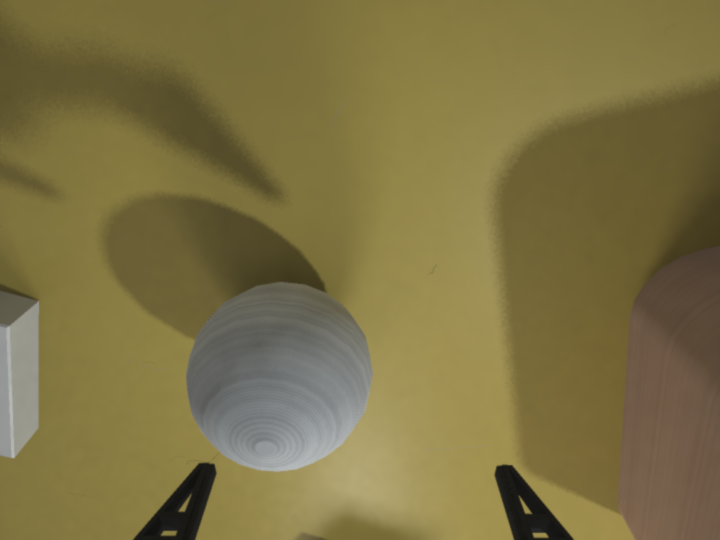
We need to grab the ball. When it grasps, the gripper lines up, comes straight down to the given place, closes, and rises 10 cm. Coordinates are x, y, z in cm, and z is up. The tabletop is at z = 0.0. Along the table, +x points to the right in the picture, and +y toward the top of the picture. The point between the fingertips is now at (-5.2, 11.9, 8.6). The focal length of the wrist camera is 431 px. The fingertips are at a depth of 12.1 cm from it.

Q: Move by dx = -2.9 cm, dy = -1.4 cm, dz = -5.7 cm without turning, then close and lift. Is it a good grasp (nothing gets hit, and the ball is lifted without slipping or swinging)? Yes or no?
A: Yes

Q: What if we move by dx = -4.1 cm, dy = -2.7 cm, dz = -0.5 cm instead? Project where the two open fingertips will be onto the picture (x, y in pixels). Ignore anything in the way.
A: (104, 508) and (349, 509)

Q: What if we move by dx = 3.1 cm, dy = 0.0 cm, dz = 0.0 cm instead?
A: (327, 467) and (606, 469)
